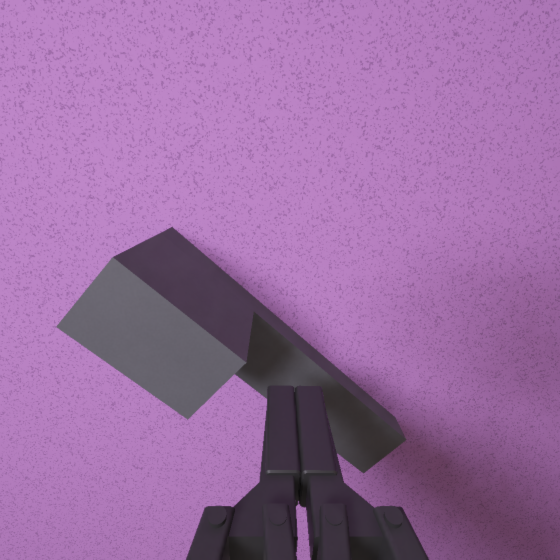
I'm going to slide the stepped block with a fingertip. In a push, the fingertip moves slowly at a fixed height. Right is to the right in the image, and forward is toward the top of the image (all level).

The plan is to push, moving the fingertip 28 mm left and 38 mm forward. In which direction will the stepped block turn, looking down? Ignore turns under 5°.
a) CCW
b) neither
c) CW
a

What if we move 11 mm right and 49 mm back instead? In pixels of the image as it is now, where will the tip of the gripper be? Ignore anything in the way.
(318, 495)

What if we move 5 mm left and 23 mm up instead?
(281, 446)

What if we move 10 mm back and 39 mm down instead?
(289, 369)

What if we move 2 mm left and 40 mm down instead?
(285, 350)
